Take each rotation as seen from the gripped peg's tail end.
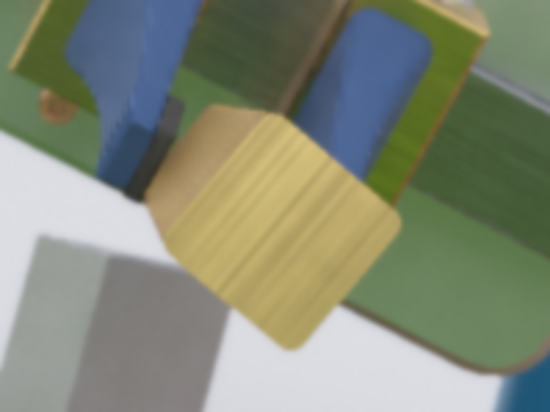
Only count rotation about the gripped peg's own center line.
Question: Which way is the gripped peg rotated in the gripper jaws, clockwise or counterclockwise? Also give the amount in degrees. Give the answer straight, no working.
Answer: Counterclockwise, 12°
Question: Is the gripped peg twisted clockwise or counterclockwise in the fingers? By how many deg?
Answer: Counterclockwise, 12°
